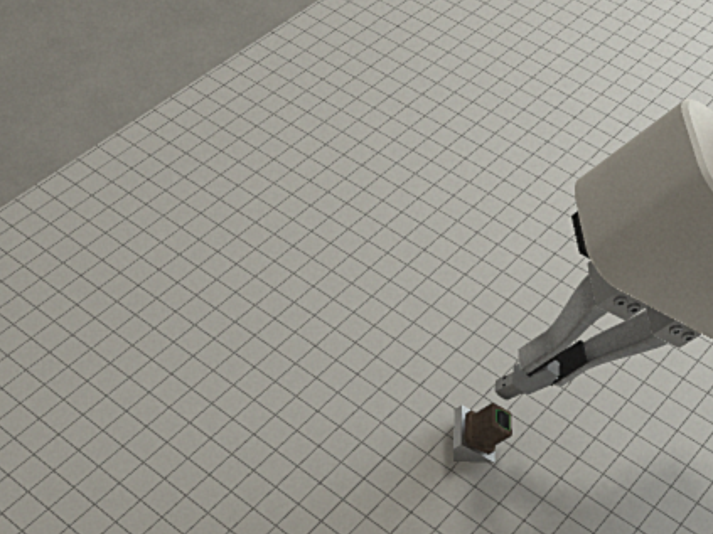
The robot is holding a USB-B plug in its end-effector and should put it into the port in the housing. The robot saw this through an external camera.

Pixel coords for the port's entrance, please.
x=502, y=418

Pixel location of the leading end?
x=500, y=389

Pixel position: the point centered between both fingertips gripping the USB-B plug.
x=536, y=370

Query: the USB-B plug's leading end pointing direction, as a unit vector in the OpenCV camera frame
[-0.72, 0.38, 0.58]

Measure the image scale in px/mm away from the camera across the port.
1.4

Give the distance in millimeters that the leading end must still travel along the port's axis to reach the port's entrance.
7.4 mm

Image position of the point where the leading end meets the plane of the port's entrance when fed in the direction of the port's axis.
x=488, y=396

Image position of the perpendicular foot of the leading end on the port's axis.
x=514, y=411

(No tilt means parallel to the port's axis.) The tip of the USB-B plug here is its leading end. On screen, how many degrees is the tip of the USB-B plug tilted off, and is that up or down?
6°, up

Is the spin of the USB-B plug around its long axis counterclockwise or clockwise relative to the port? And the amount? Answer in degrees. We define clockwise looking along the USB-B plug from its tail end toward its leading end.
Can't tell exactly from this view: probably between 20° clockwise and 16° counterclockwise. I'd look again from closer, or from another side.

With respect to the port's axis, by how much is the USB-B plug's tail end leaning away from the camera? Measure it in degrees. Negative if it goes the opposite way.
-3

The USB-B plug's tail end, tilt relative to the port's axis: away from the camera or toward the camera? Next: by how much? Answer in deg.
3° toward

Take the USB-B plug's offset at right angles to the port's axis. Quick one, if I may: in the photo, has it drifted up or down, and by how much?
Up, 11.2 mm

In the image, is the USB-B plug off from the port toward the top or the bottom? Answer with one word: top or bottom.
top
